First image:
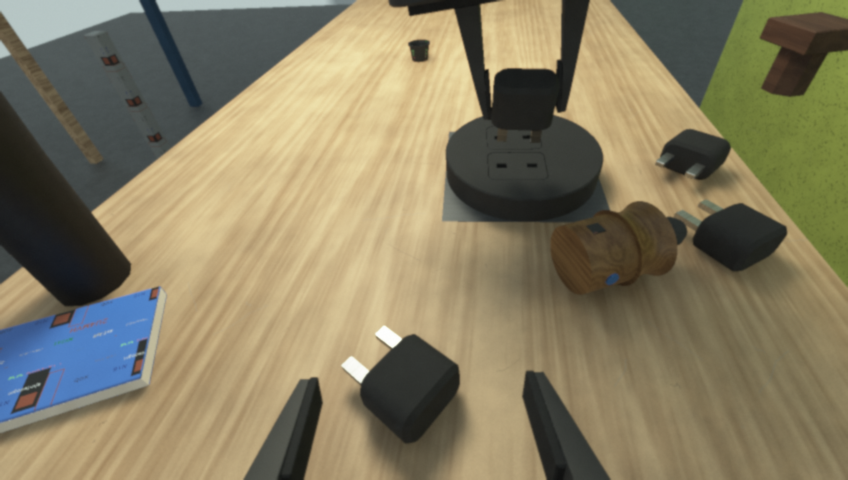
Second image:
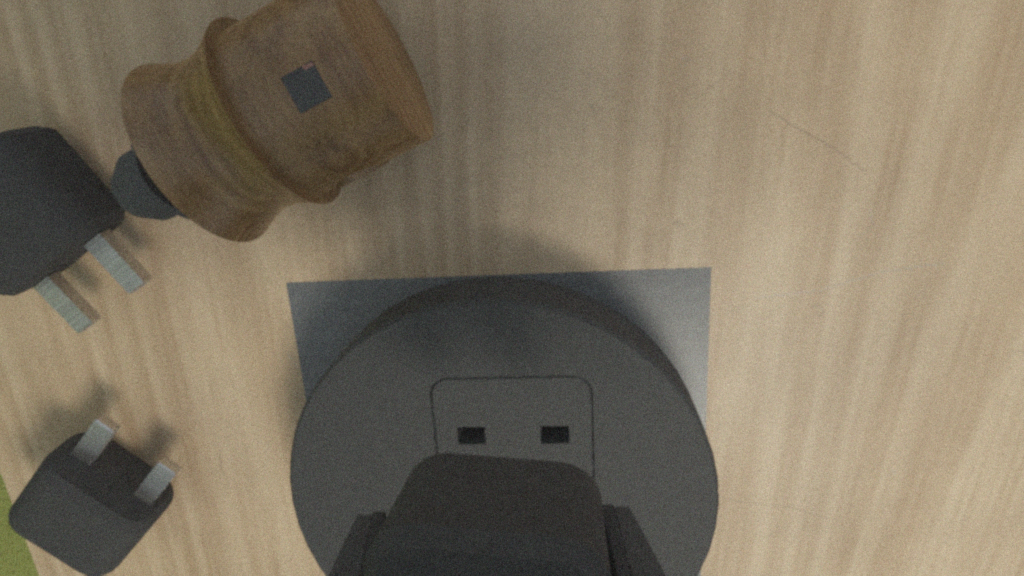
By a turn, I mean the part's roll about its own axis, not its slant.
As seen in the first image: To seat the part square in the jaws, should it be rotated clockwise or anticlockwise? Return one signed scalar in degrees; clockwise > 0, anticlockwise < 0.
-3
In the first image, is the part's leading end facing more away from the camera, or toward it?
Away
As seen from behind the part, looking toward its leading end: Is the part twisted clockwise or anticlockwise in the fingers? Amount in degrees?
Clockwise, 3°
